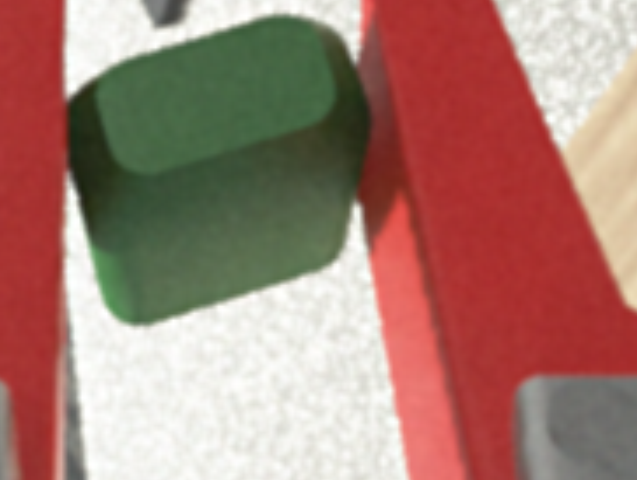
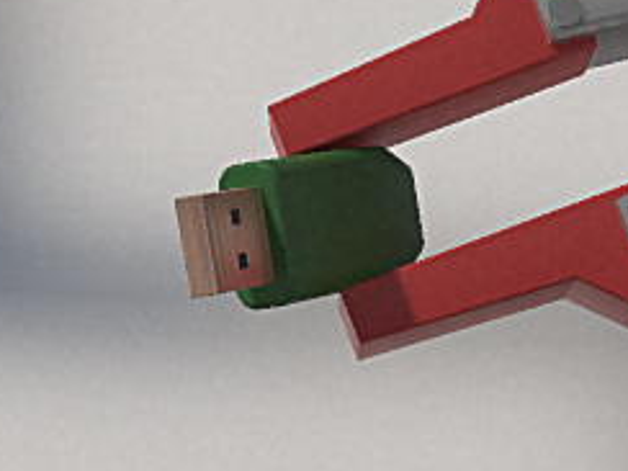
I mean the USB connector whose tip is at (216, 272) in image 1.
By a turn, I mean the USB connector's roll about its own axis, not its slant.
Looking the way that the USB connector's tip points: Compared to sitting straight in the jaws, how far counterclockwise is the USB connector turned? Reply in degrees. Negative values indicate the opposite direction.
16
